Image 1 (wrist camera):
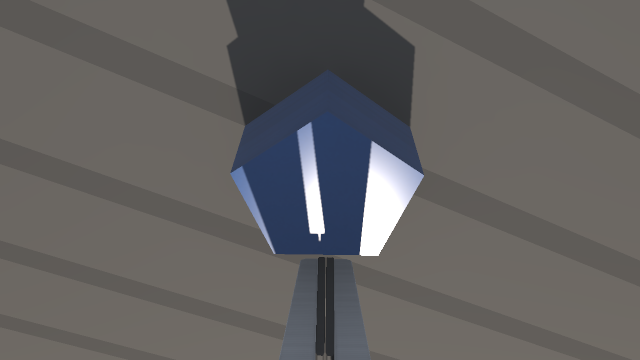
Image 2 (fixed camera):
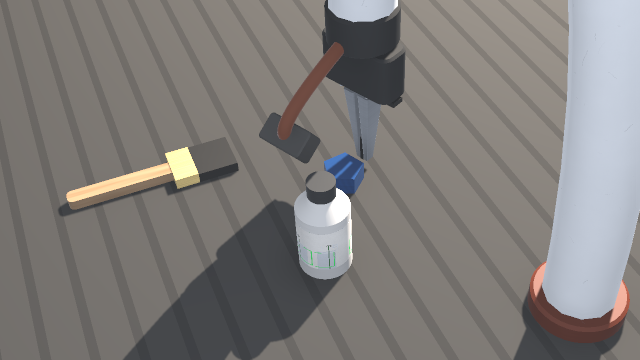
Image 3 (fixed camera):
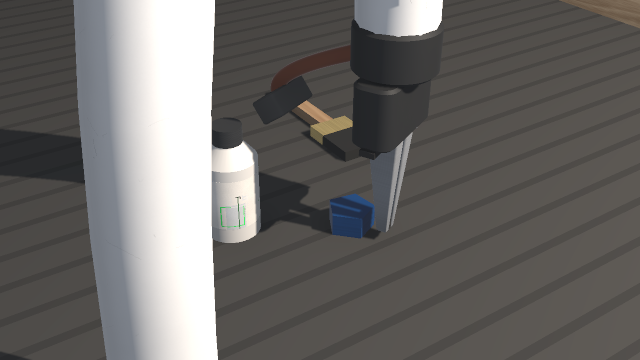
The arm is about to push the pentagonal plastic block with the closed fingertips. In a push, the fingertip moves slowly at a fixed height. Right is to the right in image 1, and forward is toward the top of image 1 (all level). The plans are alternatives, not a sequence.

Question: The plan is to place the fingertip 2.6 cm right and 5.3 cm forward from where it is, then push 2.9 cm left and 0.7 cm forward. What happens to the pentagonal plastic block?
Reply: It slides, and turns counterclockwise by about 20° (seen from above).

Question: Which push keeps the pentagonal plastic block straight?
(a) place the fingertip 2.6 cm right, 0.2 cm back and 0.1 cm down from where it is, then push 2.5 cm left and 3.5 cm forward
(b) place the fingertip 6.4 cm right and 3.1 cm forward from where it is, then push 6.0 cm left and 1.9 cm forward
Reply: (a)

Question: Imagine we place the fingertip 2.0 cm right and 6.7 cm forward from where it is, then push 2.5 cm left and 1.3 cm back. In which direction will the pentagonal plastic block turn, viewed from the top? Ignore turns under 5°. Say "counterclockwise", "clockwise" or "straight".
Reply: counterclockwise
